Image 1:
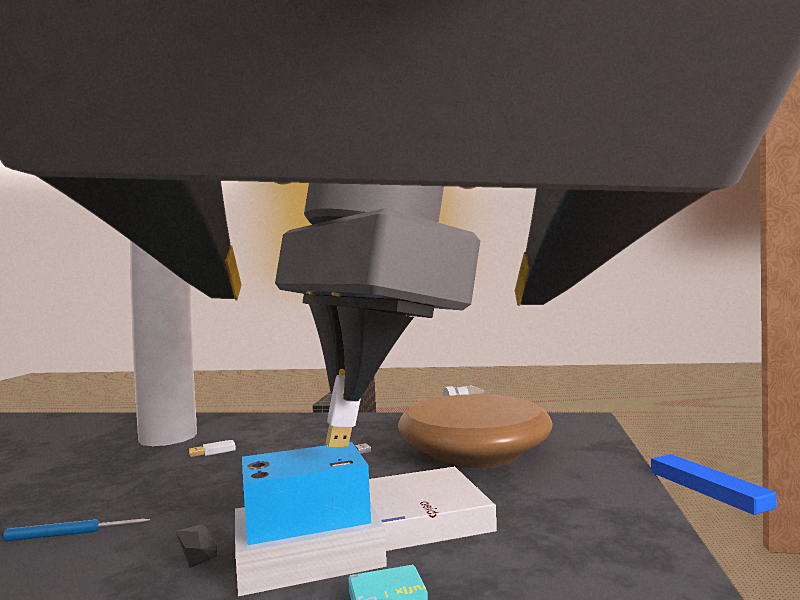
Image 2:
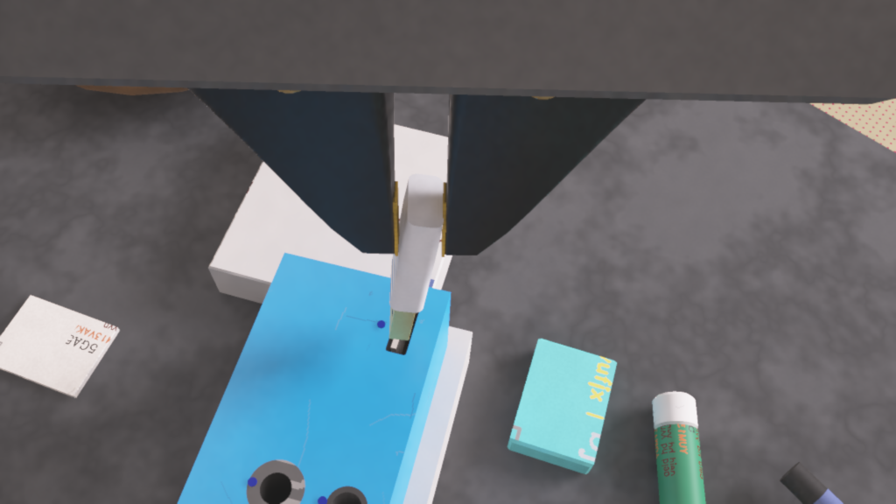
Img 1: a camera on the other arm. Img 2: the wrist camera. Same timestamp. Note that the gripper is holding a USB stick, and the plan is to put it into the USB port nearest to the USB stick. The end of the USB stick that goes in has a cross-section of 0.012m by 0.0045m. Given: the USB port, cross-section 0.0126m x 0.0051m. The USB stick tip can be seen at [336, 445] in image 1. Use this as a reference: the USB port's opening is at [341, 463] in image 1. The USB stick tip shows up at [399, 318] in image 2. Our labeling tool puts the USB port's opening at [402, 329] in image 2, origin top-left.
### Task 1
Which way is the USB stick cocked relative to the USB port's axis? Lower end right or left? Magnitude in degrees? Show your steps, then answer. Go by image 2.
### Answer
Lower end at [399, 318]
30 mm back along its center line: [419, 229]
If it were straight, that would be at [395, 251]
The difference has a component of 25.1 px right
At about 5.04 px/mm, that's 25.1 / 5.04 = 5.0 mm
Its rear end leans asin(5.0 / 30) = 10° that way, so its lower end points left
Final answer: 10° left

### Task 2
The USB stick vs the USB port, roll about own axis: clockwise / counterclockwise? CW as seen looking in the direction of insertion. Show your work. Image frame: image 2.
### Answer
Across its lower end, its midline runs from [389, 317] to [409, 319]
Matched to the USB port, that would run from [390, 315] to [409, 321]
So it's rolled about 14° counterclockwise
Final answer: Counterclockwise

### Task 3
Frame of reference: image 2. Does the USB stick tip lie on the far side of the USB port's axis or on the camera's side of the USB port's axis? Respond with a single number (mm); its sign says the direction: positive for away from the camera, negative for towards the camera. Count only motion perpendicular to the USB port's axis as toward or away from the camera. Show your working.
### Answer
Image 2: lower end at [399, 318], USB port at [402, 329]
Image 1: lower end at [336, 445], USB port at [341, 463]
Let g be the gap along the axis, d the offset away from image 2's camera, and s the offset to the right in image 2
s ≈ -0.6 mm
In image 2 it looks 2.6 mm out along the axis: 0.42 g + 0.91 d = 2.6
In image 1 it looks 9.4 mm out along the axis: 0.94 g + 0.16 d - 0.29 s = 9.4
Solving: g = 10.1 mm, d = -1.8 mm
Final answer: -1.8

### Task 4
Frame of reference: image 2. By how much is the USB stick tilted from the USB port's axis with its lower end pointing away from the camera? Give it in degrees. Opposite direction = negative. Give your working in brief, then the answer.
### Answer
If it were straight, the USB stick would be seen about 26° from end-on
It's seen about 37° from end-on
Its rear end leans 37 - 26 = 11° away from the camera, so its lower end points towards the camera
Final answer: -11
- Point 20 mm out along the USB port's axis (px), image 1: [339, 427]
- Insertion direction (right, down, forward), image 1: [0.05, 1.00, 0.06]
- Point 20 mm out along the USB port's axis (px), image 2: [400, 291]
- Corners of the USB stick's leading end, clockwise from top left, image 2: [390, 297], [409, 299], [408, 341], [388, 339]
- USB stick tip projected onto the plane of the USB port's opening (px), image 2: [400, 337]
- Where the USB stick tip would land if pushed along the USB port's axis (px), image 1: [337, 463]
